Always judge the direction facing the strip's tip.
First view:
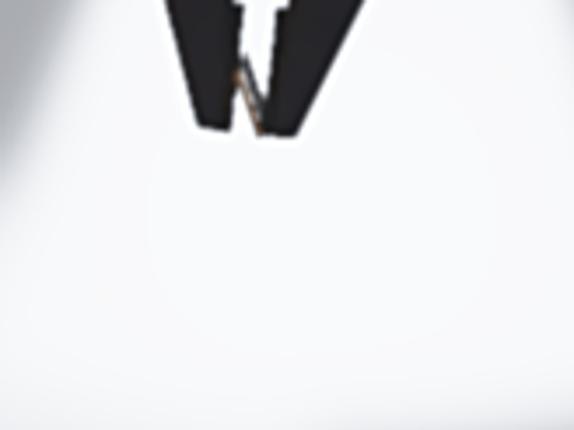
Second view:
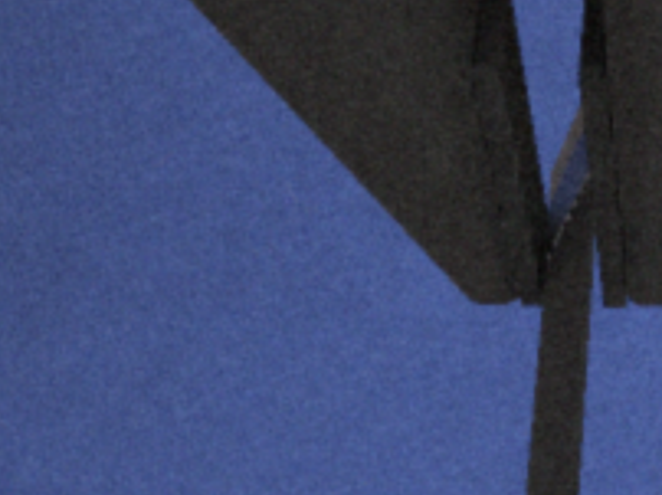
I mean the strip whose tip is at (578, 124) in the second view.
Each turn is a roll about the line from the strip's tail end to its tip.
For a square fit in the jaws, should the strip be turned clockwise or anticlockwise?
clockwise
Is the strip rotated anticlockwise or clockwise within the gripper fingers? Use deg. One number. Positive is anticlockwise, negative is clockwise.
25
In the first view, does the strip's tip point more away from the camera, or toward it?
toward
